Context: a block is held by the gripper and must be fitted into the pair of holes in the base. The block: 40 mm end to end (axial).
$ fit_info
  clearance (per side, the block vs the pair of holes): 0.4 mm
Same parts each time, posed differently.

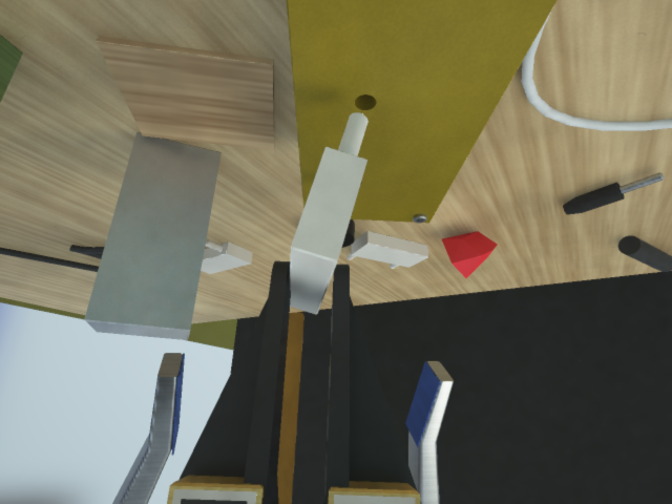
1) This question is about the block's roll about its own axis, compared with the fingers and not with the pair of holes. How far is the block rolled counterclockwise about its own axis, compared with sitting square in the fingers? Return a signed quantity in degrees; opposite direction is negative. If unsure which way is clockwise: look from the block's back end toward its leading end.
-5

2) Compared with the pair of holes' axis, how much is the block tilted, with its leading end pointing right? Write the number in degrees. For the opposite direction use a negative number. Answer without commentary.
13

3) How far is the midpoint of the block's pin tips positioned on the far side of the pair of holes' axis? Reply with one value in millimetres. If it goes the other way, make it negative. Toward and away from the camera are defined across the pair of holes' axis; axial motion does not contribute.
-3

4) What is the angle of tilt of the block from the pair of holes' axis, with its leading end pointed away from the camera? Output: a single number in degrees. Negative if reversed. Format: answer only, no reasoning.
1

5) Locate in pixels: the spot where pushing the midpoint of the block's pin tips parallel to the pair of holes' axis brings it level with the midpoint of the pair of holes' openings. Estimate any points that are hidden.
(348, 142)

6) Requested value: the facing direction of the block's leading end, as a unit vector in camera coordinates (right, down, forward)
[0.27, -0.89, 0.37]

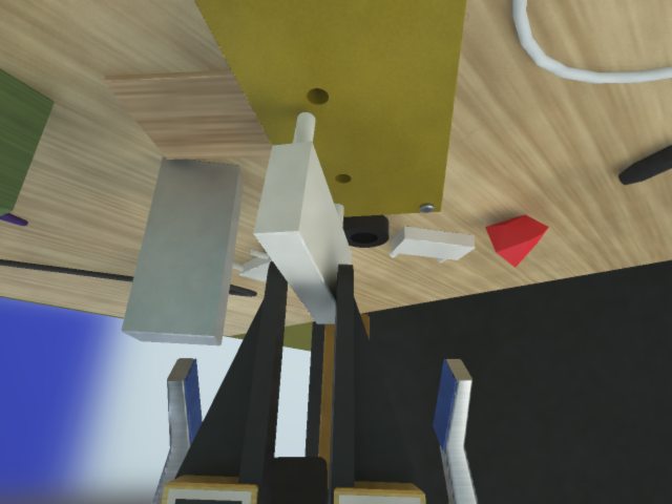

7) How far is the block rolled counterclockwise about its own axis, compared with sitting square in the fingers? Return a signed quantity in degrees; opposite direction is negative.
15

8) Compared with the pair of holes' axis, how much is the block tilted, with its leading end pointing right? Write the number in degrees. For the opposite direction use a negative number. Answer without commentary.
3

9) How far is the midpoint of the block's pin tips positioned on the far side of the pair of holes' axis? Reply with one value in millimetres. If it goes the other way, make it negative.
5

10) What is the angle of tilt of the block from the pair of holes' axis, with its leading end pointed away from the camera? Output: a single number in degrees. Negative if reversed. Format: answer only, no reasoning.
8

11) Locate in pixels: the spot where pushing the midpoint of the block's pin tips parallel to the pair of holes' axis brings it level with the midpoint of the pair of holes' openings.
(324, 152)

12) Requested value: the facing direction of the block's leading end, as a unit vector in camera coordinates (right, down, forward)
[0.08, -0.86, 0.50]

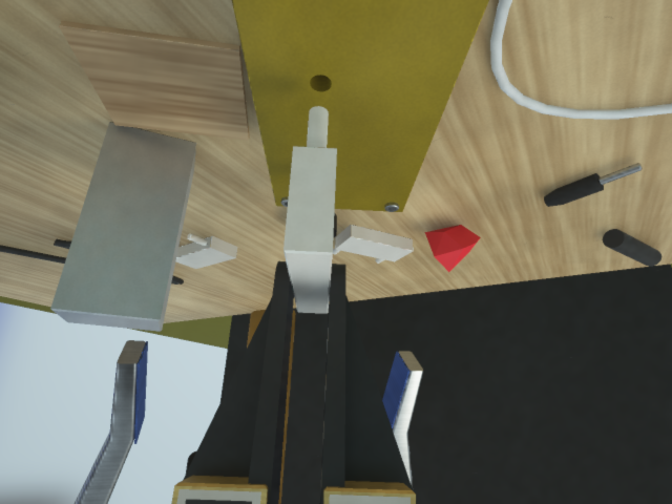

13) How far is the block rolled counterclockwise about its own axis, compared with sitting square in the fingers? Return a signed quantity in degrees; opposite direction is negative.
0

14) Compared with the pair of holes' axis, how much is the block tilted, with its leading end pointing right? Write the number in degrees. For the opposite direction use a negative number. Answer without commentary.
0

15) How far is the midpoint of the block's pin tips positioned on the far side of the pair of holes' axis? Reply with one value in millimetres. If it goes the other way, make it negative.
0

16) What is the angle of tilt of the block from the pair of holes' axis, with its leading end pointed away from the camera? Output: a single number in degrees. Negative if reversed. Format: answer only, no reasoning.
0

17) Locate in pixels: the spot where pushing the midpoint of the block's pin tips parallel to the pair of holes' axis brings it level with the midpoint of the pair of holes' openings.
(320, 132)

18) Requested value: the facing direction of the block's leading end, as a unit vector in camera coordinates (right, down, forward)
[0.04, -0.93, 0.38]

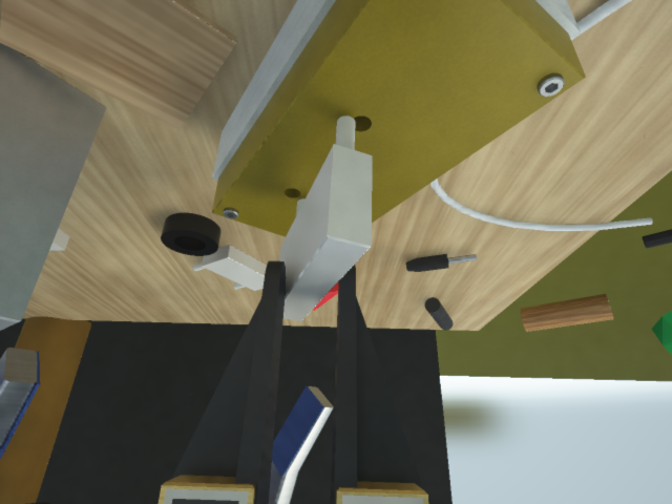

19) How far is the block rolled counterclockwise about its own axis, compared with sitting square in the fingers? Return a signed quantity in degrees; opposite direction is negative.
-18

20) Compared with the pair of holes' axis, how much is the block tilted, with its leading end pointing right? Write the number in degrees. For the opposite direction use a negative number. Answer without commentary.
2

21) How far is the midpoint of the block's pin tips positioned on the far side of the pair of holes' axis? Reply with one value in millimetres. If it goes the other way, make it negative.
0

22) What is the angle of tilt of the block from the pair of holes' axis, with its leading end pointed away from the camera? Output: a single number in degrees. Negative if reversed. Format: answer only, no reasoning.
2

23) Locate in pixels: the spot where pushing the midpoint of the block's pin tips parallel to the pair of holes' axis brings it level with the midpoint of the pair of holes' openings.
(322, 163)

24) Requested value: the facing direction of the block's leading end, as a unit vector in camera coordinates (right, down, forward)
[0.05, -0.87, 0.49]
